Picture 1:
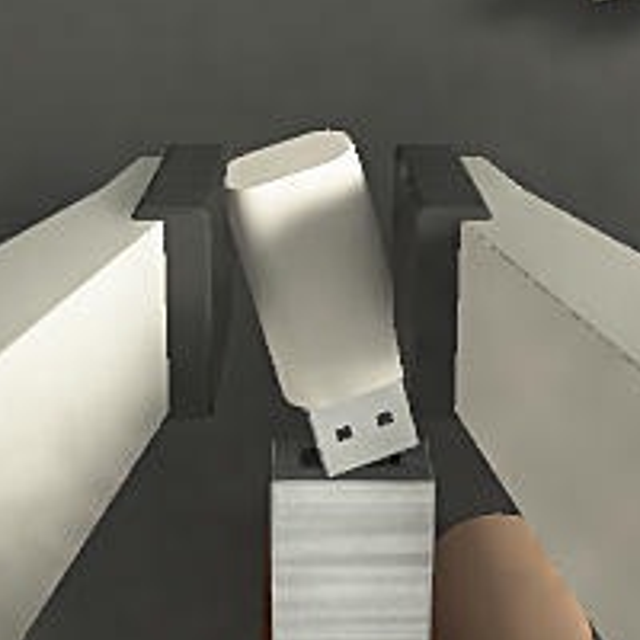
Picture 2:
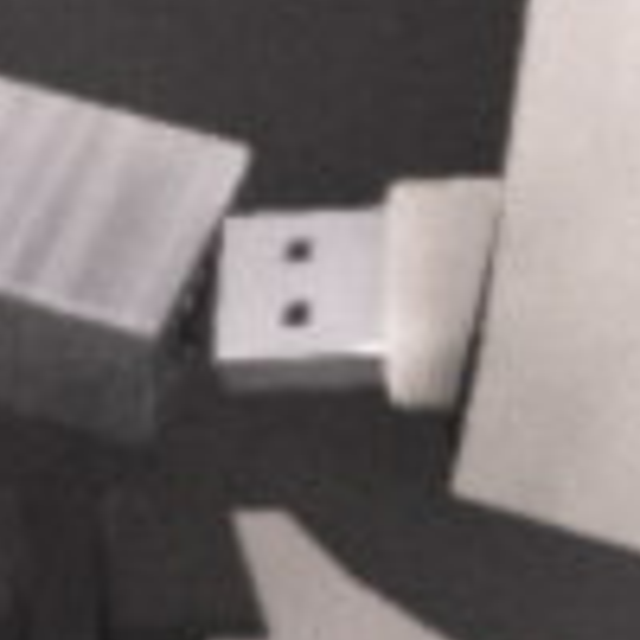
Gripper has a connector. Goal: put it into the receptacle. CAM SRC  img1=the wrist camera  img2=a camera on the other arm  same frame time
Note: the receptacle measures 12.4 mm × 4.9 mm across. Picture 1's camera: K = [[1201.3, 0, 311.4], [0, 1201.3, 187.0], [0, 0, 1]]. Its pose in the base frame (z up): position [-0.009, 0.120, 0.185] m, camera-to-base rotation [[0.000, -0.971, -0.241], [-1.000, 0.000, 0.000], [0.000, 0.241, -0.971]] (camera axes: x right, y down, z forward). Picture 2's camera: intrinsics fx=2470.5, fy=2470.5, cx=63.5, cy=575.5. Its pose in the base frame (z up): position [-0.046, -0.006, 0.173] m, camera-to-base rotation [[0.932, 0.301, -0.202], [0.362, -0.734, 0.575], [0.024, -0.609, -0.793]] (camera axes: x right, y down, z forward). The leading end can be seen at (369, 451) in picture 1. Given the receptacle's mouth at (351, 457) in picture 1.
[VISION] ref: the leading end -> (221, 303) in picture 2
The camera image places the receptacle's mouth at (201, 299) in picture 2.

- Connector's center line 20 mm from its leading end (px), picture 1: (332, 321)
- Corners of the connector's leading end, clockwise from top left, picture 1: (320, 457), (408, 425), (419, 445), (329, 478)
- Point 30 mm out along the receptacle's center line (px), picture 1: (353, 232)
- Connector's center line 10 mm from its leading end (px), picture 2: (362, 297)
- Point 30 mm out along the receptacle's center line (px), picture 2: (606, 418)
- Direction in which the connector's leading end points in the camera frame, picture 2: [-0.97, 0.02, 0.22]
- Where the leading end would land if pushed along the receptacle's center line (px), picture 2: (194, 295)
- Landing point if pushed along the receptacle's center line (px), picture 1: (369, 466)
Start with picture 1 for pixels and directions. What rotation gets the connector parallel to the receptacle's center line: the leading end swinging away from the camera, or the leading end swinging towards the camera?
Towards
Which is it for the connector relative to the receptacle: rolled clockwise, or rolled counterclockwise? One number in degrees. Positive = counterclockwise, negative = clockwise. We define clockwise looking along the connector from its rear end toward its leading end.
13
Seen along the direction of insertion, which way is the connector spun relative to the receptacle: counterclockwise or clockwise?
It's spun counterclockwise.
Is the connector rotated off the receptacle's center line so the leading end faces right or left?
Right
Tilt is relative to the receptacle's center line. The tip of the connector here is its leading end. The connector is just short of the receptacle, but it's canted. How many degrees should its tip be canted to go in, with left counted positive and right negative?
+13°
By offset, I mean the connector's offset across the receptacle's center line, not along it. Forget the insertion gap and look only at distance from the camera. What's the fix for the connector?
Move it away from the camera.
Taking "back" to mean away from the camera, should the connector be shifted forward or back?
back
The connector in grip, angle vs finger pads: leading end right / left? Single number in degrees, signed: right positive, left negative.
14
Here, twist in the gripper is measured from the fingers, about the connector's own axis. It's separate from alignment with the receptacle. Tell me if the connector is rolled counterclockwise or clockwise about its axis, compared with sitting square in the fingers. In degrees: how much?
14° counterclockwise
